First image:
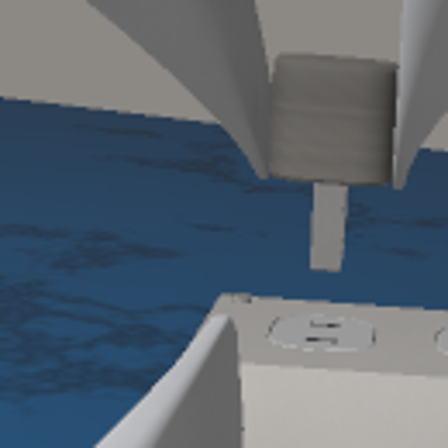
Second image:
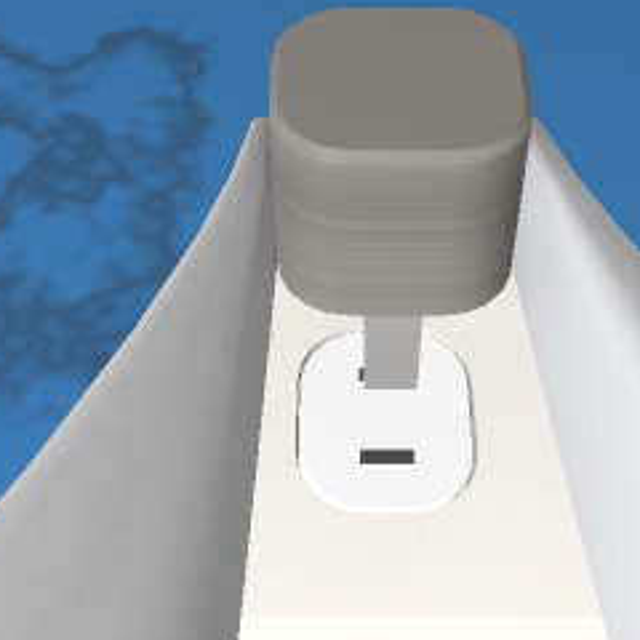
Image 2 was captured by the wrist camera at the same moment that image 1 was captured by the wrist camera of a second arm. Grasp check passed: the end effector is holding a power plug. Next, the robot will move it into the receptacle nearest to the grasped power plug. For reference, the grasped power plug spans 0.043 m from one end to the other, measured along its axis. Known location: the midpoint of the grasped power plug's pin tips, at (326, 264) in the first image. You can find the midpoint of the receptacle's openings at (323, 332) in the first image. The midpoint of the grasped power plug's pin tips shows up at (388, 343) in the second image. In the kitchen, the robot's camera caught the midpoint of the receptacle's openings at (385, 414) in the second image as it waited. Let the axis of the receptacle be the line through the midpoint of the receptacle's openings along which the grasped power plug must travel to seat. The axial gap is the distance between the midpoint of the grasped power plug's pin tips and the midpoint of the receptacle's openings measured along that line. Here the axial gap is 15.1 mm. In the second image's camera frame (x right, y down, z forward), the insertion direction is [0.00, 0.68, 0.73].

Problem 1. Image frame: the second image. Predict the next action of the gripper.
It's lined up and straight, so guide it straight in.
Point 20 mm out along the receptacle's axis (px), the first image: (328, 241)
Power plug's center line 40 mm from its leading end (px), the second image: (399, 94)
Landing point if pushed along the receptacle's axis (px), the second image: (385, 414)
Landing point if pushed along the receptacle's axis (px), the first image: (323, 332)
